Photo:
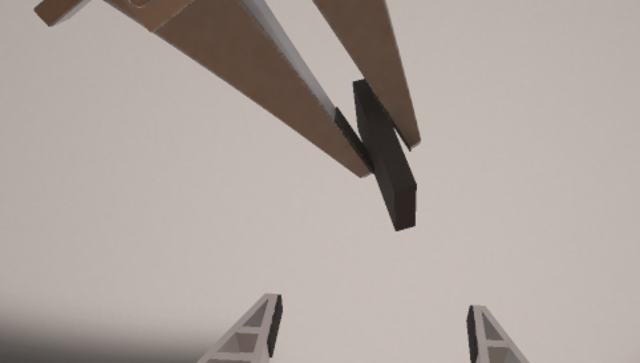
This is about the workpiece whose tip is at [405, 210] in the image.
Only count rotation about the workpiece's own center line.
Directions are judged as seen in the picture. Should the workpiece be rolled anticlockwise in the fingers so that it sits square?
Yes

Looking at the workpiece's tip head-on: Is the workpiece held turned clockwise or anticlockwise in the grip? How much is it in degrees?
Clockwise, 25°

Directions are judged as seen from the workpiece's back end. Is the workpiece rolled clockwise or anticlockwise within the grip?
Anticlockwise

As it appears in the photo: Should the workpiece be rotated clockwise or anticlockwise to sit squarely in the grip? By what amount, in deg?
Anticlockwise, 25°
